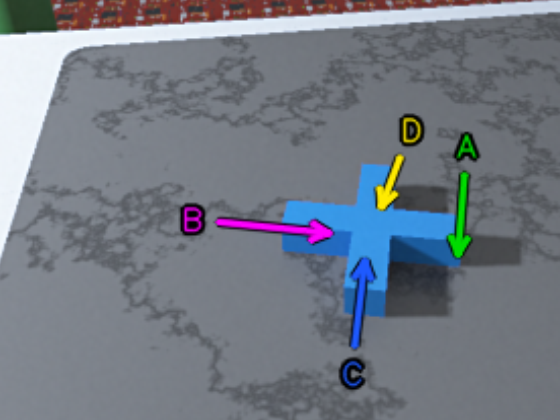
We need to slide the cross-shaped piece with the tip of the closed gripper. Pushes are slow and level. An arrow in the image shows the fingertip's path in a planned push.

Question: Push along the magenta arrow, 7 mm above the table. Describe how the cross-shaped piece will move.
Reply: It slides along with almost no turn.
